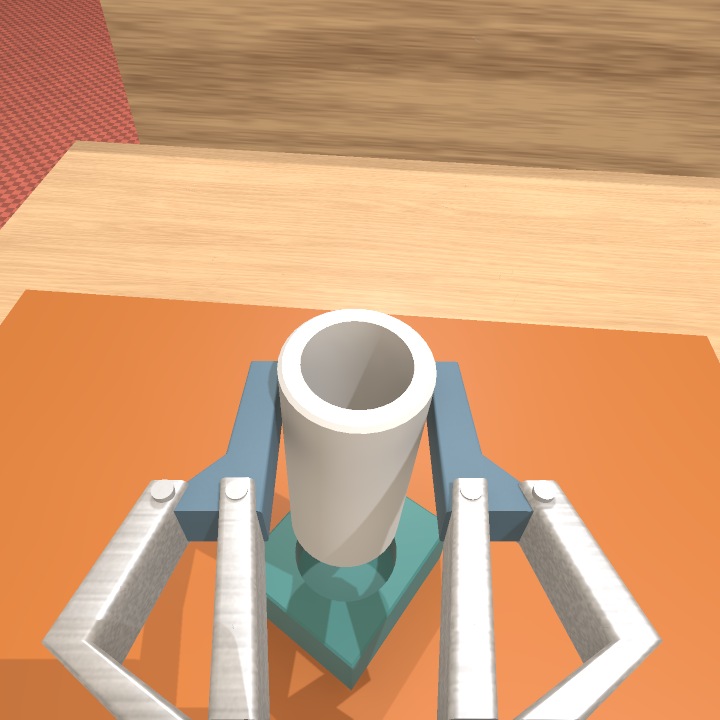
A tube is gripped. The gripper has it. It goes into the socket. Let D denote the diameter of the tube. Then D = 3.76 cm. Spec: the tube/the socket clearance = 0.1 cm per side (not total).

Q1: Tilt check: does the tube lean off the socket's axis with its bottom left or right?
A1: Left

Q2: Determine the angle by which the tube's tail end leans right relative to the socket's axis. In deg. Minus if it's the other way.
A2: 2

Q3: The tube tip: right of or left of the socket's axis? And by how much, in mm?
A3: 0 mm
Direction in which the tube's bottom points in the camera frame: [-0.06, 0.63, 0.77]

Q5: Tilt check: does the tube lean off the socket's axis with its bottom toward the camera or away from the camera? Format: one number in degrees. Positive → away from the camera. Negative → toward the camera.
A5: 3

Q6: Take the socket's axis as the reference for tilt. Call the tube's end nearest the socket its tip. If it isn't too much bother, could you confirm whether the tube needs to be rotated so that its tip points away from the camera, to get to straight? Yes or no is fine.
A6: No
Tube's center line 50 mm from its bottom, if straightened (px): [345, 431]
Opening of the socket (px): [346, 549]
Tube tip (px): [345, 513]
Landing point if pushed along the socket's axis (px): [345, 549]
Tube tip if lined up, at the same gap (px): [346, 513]
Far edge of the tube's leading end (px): [345, 465]
